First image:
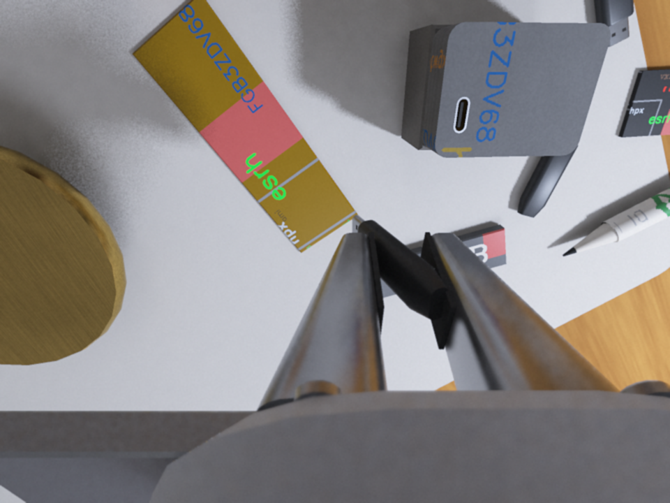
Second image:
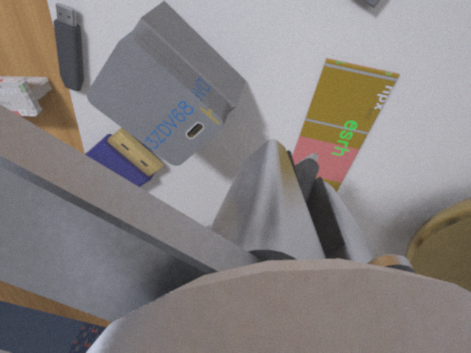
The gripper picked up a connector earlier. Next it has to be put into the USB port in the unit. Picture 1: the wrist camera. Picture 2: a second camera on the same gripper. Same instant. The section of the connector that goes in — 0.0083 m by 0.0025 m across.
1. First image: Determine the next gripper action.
Tilt the connector's rear end 16° to the left, pivoting on its leading end. Shift the connector 30.7 mm to the right and 28.7 mm toward the top of the picture. Then slide it straight in.
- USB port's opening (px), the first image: (461, 115)
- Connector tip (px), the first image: (355, 228)
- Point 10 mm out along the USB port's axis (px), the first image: (477, 120)
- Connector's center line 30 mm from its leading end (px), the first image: (412, 280)
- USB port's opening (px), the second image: (194, 130)
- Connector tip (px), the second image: (307, 160)
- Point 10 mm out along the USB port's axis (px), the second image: (186, 146)
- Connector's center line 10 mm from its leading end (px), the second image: (301, 174)
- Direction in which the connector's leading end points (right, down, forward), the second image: [0.38, -0.47, 0.80]
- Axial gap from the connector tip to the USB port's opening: 10.5 mm
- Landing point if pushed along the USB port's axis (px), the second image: (308, 141)
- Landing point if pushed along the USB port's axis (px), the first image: (351, 214)
